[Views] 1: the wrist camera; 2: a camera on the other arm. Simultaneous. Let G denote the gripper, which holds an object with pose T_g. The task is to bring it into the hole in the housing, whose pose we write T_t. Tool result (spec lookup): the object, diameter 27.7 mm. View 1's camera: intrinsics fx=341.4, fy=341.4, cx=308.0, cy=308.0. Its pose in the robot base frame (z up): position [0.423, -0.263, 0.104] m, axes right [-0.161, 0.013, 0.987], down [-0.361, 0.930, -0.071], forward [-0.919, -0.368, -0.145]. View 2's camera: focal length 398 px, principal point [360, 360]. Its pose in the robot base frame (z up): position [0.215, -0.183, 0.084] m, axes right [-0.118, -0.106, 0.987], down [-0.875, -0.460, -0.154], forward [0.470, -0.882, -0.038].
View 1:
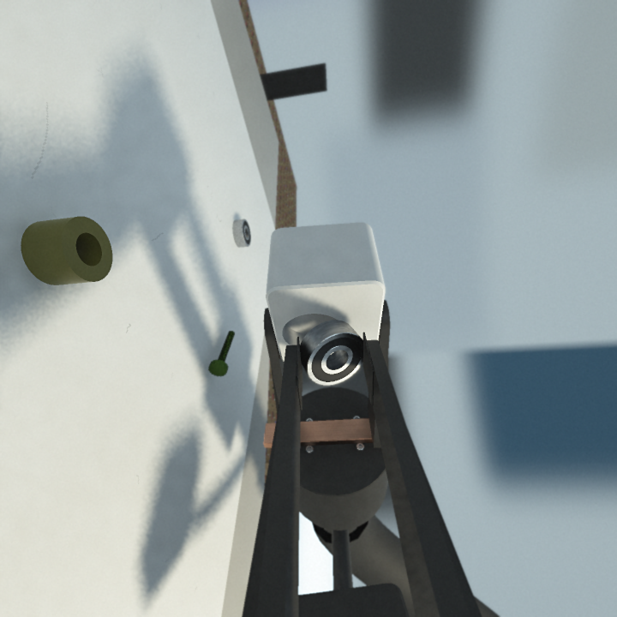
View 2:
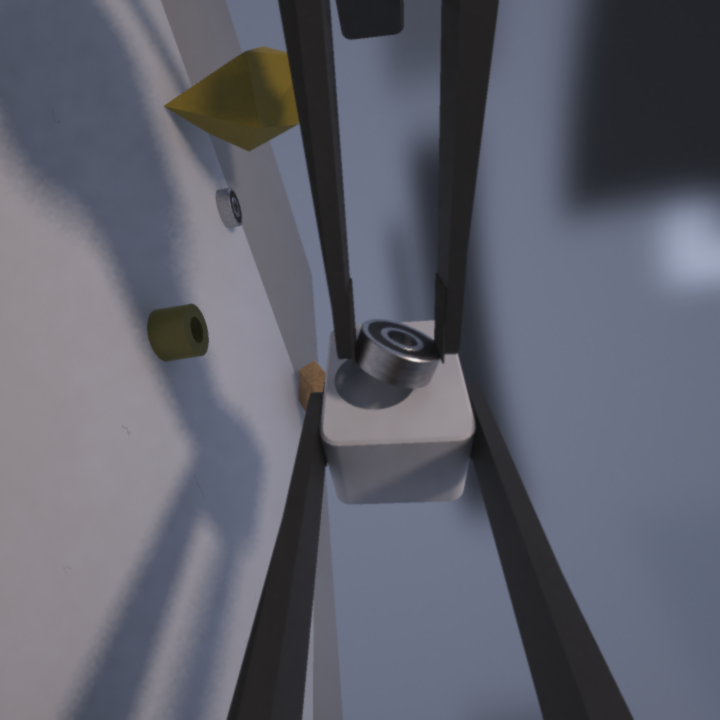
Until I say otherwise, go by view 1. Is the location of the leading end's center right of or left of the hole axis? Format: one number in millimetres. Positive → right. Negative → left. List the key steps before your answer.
Leading end at [327, 346], hole at [313, 333]
Gap along the axis ≈ 7.0 mm
Pushed straight in, it lands at [326, 333]
Its miss has a component of 13.4 px right
Scale that way ≈ 2.18 px/mm
Offset = 13.4 / 2.18 = 6.1 mm
Answer: 6.1
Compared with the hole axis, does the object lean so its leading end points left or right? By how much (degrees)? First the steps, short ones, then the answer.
Leading end at [327, 346]
10 mm back along its center line: [337, 360]
If it were straight, that would be at [328, 366]
The difference has a component of 8.5 px right
At about 2.35 px/mm, that's 8.5 / 2.35 = 3.6 mm
Its tail end leans asin(3.6 / 10) = 21° that way, so its leading end points left
Answer: Left, 21°
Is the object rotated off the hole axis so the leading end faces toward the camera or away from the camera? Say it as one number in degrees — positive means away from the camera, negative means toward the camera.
17
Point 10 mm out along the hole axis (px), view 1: [313, 351]
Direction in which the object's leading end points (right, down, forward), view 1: [-0.36, -0.49, 0.80]
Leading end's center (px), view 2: [392, 364]
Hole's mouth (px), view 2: [375, 377]
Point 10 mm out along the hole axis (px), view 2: [373, 357]
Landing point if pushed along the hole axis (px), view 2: [392, 378]
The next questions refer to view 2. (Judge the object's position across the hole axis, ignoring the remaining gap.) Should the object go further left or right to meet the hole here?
left
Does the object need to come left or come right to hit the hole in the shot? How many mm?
Left, 6.1 mm
